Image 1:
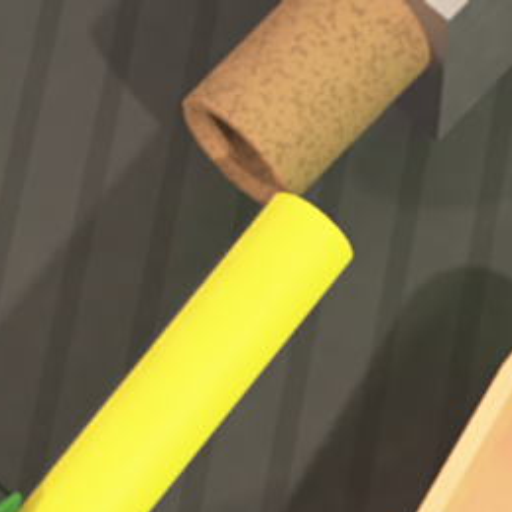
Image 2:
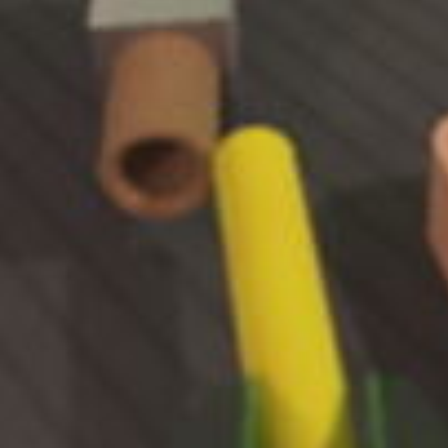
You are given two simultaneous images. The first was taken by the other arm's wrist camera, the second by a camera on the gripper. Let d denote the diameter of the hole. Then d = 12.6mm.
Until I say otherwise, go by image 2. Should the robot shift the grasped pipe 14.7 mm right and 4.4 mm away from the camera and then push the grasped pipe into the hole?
No. That move goes the wrong way. Swing the grasped pipe's tail end 5° left, pivoting on its tip. Shift the grasped pipe 14.7 mm left and 4.4 mm away from the camera. Then guide it straight in.
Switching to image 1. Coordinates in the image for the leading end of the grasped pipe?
[313, 227]
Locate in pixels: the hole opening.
[234, 155]
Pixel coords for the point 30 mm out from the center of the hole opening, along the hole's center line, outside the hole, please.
[72, 319]
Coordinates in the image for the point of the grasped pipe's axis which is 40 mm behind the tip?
[116, 472]
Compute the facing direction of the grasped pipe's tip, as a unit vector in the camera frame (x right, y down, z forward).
[0.60, -0.78, 0.16]
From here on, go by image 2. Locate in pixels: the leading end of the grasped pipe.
[253, 160]
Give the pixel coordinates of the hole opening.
[158, 175]
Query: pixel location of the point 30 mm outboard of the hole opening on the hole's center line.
[151, 309]
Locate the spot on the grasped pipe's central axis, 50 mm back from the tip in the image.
[297, 404]
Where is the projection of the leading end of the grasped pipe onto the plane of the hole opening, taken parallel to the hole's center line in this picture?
[253, 154]
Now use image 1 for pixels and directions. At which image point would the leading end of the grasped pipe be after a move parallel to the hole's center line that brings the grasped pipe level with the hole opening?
[321, 219]
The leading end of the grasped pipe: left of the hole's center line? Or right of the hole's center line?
right
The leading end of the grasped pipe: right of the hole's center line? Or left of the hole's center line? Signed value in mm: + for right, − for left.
+13.2
